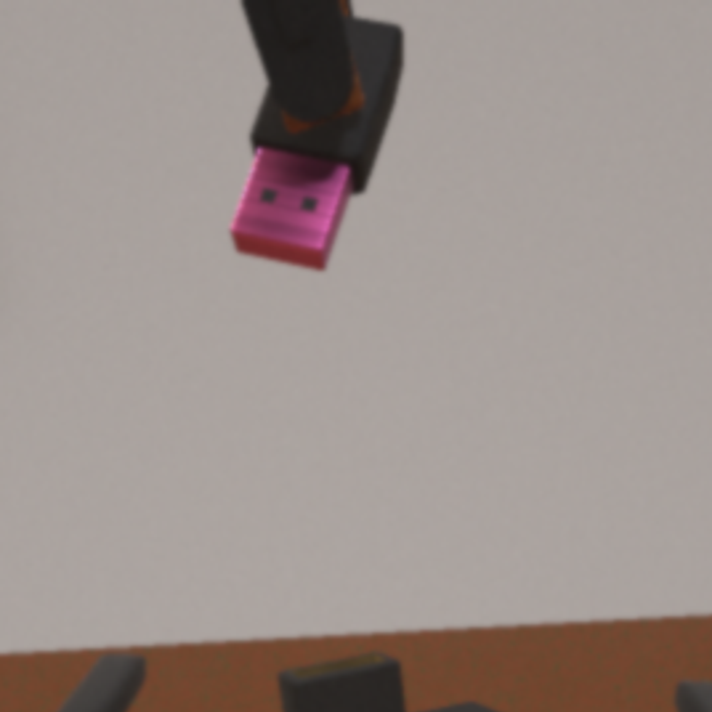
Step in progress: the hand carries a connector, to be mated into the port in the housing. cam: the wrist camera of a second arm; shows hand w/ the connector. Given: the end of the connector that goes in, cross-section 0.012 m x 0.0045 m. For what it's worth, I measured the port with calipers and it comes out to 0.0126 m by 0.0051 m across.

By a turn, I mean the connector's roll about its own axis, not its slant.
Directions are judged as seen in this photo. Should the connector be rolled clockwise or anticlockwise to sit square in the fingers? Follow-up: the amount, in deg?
11.8° clockwise
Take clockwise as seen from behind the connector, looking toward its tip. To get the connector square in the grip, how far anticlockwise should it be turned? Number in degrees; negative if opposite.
11.8
